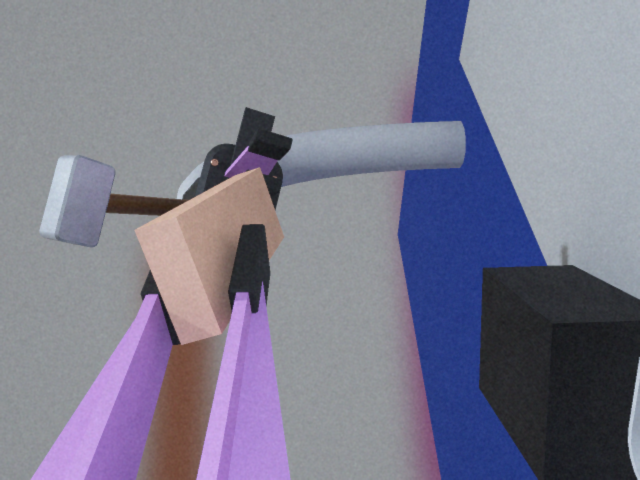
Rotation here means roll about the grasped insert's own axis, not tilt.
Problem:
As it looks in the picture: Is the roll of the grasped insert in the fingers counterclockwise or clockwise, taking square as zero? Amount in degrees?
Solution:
counterclockwise, 16 deg
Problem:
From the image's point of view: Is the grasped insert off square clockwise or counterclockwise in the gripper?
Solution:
counterclockwise
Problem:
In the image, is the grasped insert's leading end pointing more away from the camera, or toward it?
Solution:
away
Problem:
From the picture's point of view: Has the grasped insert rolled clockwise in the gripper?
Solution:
no
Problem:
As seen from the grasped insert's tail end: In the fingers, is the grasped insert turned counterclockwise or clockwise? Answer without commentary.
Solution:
counterclockwise
